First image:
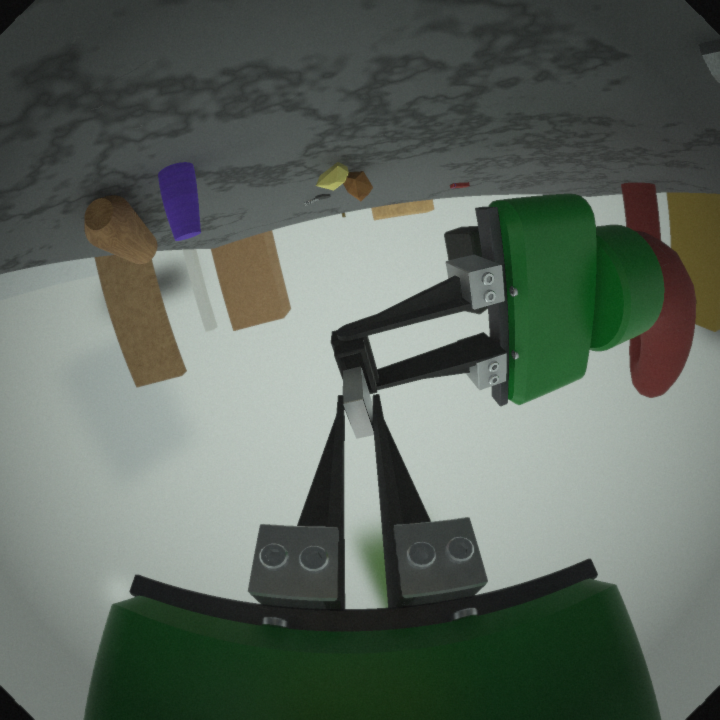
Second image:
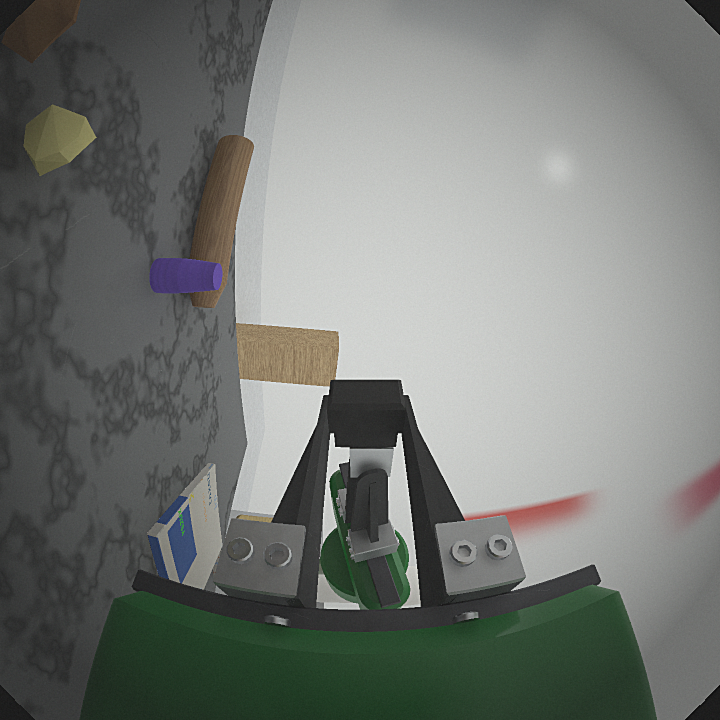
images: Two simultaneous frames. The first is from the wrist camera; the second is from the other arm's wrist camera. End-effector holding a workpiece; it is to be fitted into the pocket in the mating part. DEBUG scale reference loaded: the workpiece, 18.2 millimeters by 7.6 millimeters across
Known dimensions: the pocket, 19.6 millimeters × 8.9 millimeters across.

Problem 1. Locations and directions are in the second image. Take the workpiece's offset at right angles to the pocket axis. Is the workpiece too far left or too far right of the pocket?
right
